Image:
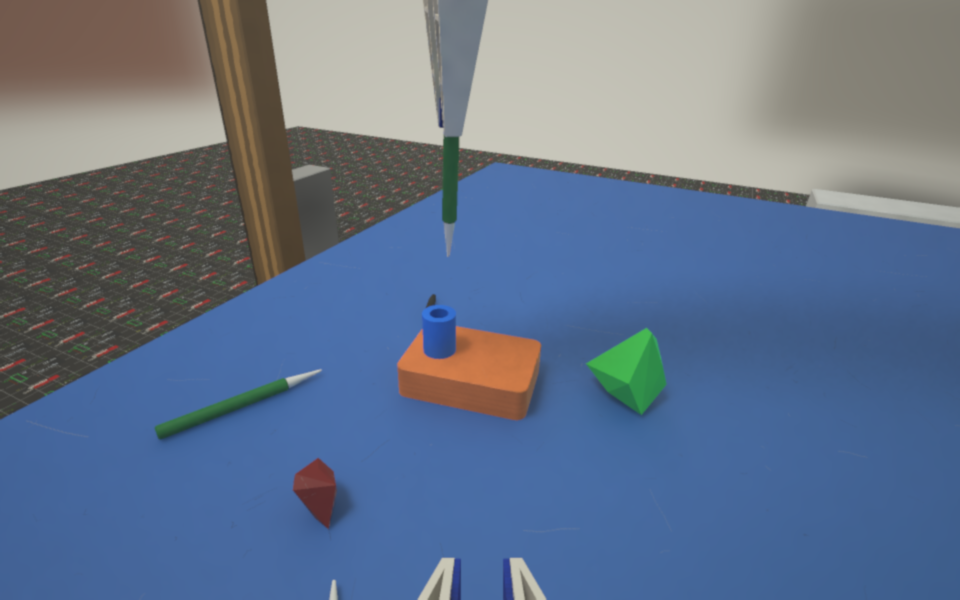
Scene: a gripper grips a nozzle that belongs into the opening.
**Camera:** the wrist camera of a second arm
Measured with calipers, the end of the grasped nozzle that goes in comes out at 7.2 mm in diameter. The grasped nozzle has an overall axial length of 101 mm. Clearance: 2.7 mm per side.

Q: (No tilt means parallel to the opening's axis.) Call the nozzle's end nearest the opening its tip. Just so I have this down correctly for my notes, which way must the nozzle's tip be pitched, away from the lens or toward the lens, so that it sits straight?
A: Toward

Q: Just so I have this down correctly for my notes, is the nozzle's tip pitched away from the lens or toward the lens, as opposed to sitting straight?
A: Away

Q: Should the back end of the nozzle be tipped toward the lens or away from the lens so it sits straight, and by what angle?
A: Away from the lens, 6°

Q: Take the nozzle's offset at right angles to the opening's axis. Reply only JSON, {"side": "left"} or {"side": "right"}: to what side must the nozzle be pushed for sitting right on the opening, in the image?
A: {"side": "left"}
